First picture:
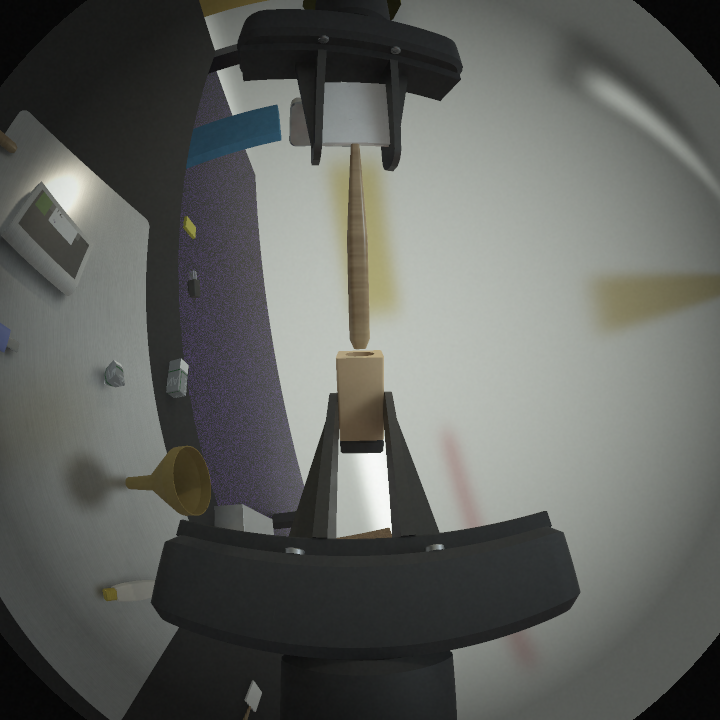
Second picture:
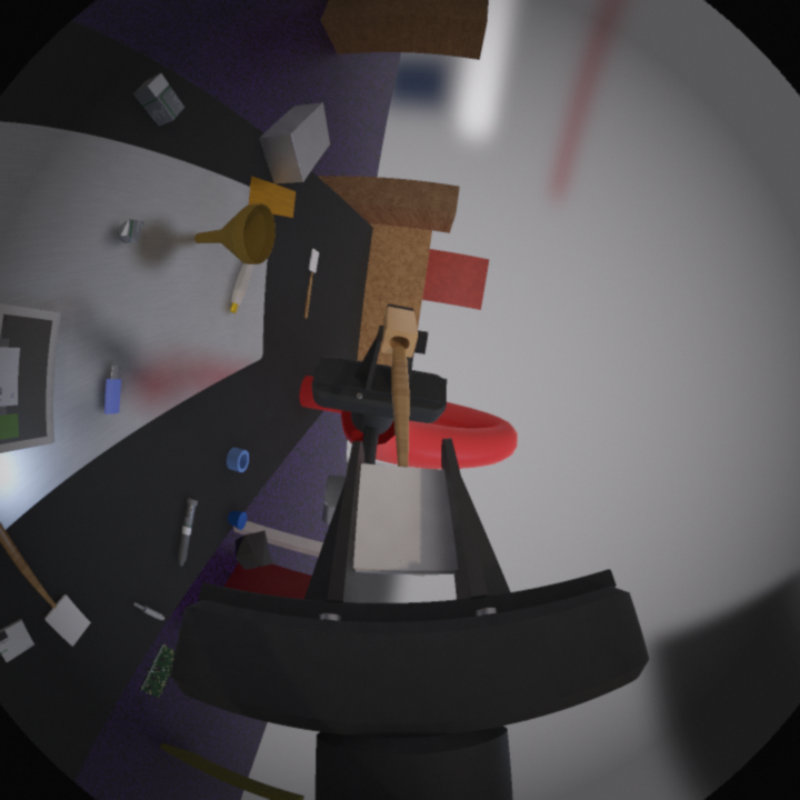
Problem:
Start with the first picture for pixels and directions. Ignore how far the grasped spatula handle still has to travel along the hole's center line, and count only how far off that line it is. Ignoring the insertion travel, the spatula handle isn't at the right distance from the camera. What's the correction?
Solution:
Move it farther from the camera.
